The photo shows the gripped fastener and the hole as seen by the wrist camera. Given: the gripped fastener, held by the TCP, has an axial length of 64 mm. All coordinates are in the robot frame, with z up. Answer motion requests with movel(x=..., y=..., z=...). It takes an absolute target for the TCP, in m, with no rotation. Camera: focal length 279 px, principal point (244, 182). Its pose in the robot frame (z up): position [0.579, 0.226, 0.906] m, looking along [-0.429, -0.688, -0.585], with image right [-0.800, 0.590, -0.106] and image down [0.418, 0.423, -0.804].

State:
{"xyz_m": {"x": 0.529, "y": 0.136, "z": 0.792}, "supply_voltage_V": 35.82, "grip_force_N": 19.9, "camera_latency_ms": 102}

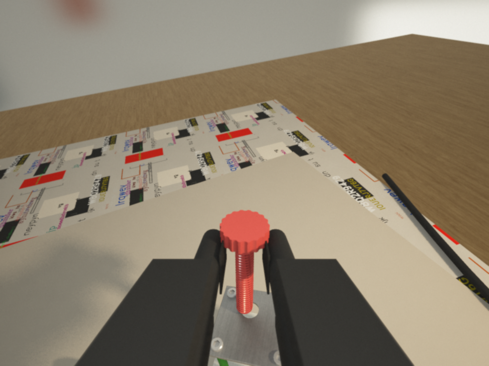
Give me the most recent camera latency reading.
102 ms
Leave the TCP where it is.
movel(x=0.529, y=0.136, z=0.792)
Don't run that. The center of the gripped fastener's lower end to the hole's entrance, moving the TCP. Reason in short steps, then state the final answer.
Now at {"x": 0.529, "y": 0.136, "z": 0.792}
Move by {"x": -0.002, "y": 0.002, "z": -0.002}
x: 0.529 - 0.002 = 0.527
y: 0.136 + 0.002 = 0.138
z: 0.792 - 0.002 = 0.790
Final answer: movel(x=0.527, y=0.138, z=0.790)
